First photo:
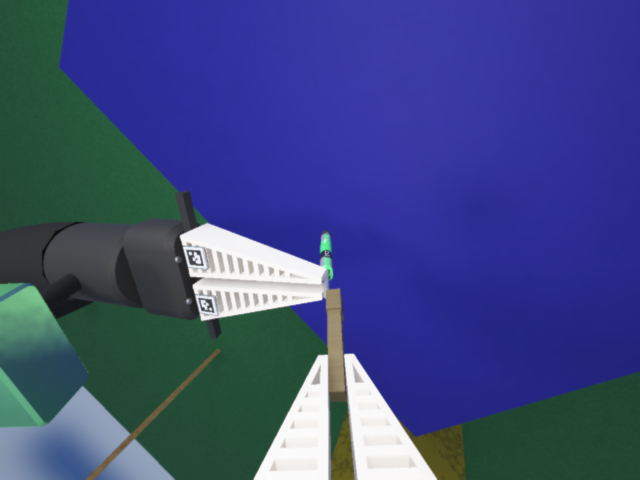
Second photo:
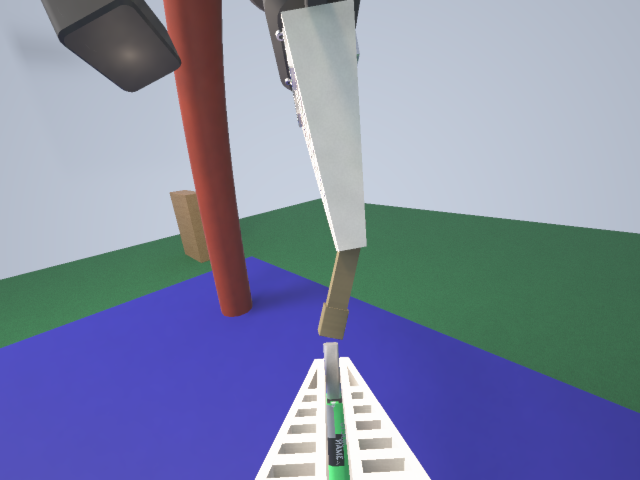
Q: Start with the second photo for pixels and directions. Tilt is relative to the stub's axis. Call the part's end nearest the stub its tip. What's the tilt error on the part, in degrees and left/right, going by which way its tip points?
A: 16° left

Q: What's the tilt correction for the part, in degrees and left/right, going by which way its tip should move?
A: 16° right

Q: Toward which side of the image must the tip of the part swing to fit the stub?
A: Right

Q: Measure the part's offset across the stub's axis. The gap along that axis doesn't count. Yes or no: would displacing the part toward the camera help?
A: Yes

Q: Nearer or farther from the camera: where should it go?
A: nearer
